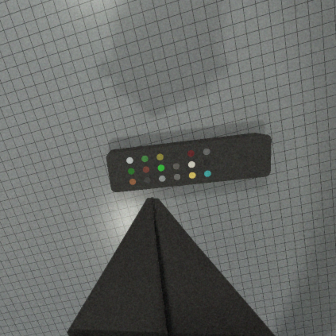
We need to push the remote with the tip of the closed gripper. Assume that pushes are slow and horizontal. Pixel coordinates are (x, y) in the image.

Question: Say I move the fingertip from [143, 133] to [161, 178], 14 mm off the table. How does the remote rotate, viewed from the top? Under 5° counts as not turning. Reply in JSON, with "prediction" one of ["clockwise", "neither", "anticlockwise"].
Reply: {"prediction": "anticlockwise"}
